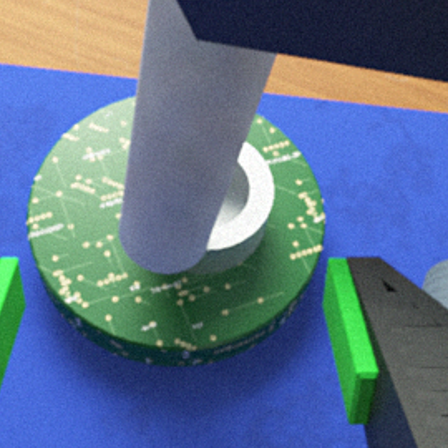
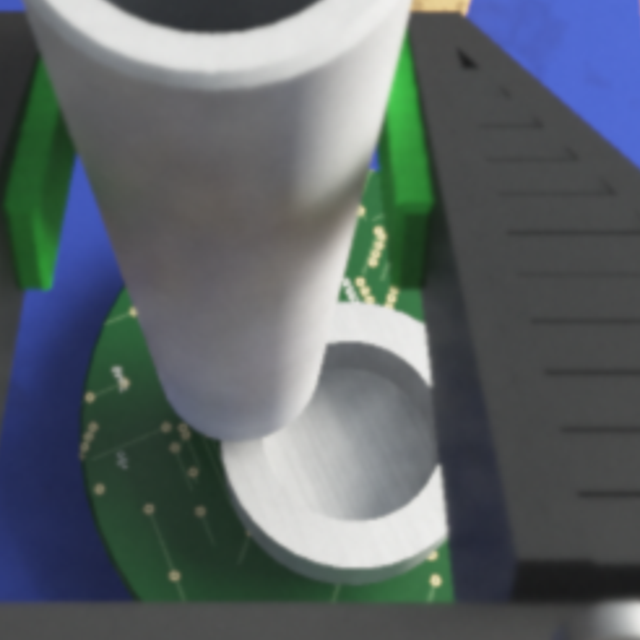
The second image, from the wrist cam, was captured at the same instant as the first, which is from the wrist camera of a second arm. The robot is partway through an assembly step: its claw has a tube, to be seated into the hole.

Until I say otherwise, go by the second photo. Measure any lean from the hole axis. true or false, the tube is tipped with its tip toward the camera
false
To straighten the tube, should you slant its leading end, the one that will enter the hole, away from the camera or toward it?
toward
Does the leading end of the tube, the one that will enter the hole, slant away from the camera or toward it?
away
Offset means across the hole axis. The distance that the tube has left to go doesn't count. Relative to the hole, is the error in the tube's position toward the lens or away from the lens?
Away from the lens
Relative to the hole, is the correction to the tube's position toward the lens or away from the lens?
Toward the lens
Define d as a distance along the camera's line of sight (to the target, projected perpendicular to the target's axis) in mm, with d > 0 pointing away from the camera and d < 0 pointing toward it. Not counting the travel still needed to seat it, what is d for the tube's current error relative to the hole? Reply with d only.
8.0
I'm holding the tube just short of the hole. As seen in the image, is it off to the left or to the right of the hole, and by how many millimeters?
To the left, 17.2 mm
